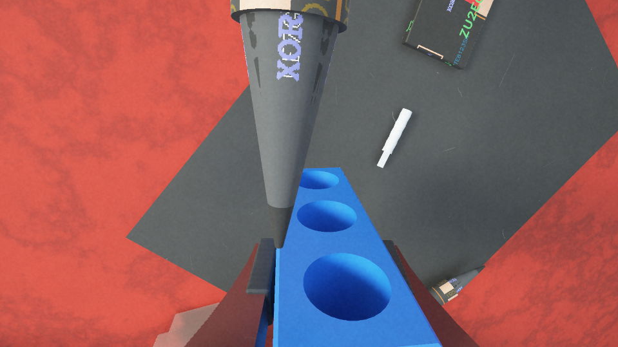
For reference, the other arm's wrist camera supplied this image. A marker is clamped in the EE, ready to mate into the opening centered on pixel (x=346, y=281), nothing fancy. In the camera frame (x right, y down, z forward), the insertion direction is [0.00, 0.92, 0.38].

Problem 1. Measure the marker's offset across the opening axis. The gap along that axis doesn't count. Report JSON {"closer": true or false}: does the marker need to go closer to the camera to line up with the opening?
{"closer": false}

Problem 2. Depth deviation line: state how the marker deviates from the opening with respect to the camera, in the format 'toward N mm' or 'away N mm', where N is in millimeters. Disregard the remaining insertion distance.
toward 1.4 mm

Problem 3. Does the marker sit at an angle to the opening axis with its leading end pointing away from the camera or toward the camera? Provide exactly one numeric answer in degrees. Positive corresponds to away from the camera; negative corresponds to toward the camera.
-3

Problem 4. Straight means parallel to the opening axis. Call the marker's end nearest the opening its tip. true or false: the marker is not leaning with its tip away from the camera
true

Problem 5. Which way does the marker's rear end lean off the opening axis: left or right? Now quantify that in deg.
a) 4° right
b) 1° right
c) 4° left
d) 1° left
a

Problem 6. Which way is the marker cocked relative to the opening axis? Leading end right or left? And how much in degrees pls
Left, 4°

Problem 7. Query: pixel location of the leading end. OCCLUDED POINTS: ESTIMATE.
(279, 246)

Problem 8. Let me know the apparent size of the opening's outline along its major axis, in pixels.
89 px

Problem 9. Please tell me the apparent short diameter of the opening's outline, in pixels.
66 px

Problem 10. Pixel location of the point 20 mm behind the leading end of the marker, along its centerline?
(284, 139)

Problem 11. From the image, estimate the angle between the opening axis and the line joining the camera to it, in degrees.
45°

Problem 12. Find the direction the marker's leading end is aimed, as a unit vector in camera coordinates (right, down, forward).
[-0.08, 0.94, 0.33]

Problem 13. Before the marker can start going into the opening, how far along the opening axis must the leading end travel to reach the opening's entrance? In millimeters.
9.6 mm

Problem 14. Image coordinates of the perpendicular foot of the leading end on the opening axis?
(349, 242)

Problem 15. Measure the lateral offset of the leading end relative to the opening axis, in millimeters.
13.1 mm

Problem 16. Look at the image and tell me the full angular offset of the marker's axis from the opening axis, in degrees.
5°
